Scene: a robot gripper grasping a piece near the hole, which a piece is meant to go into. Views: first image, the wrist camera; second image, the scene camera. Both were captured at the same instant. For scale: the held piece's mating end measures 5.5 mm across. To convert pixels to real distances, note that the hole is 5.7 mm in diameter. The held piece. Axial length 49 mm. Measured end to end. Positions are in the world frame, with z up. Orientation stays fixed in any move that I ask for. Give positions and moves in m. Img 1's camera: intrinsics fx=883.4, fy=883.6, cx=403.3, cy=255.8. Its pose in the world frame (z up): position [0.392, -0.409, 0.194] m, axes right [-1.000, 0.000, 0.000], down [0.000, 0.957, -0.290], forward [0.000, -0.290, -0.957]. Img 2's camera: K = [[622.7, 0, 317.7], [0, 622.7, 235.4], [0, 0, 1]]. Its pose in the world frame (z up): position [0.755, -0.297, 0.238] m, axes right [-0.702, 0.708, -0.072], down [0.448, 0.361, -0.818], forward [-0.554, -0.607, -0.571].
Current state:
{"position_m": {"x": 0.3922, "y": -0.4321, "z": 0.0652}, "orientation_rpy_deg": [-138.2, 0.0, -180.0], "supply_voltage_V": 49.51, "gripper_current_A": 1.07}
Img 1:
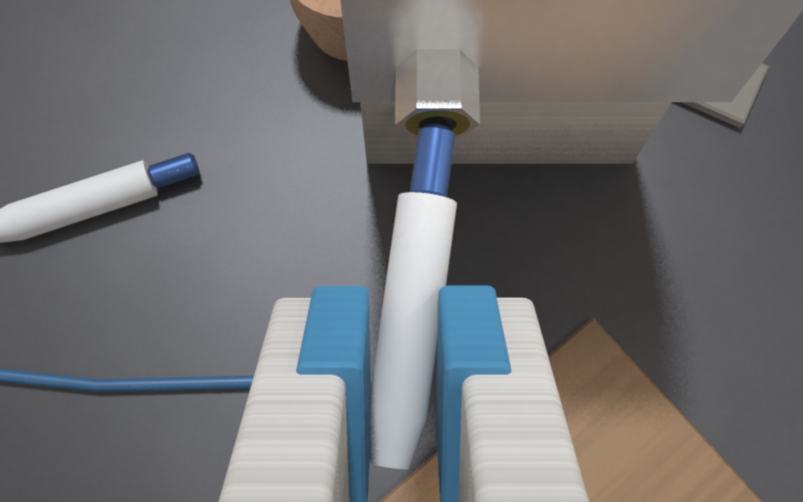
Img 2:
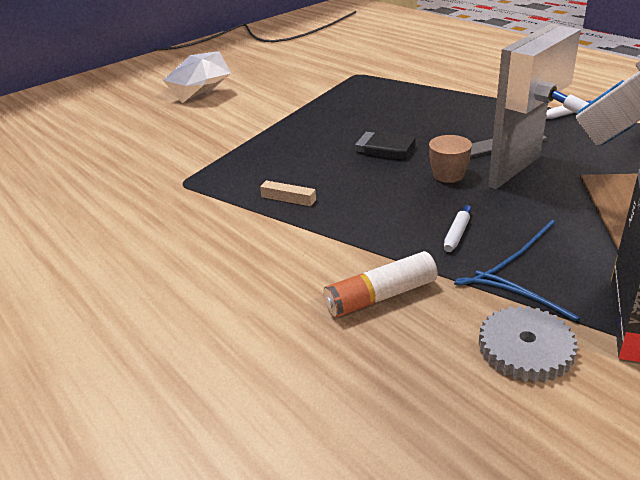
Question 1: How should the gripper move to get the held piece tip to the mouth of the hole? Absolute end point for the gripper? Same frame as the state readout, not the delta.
{"x": 0.3922, "y": -0.4326, "z": 0.0652}
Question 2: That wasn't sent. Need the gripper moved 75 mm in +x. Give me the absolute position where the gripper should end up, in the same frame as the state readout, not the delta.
{"x": 0.4672, "y": -0.4321, "z": 0.0652}
